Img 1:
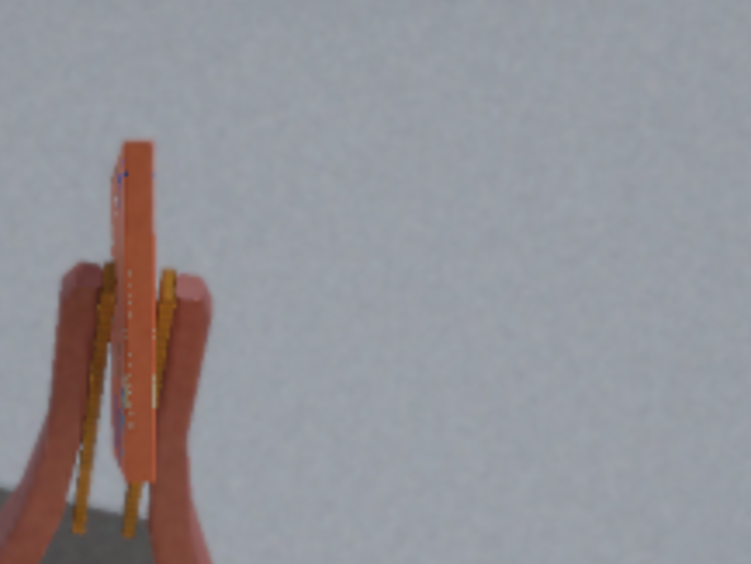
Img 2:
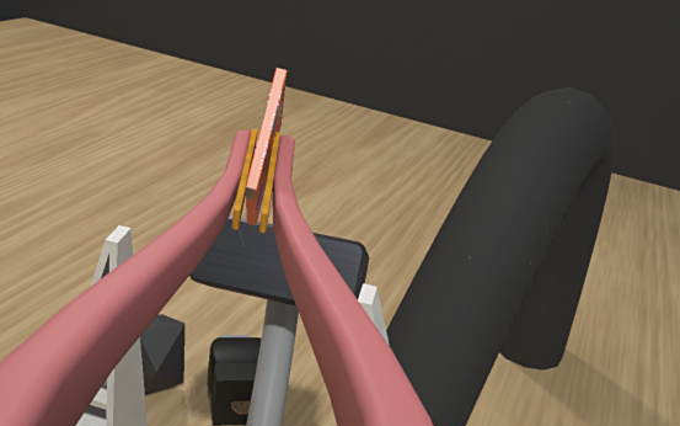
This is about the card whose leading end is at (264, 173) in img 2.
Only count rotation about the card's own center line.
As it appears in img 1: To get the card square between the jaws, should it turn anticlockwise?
No
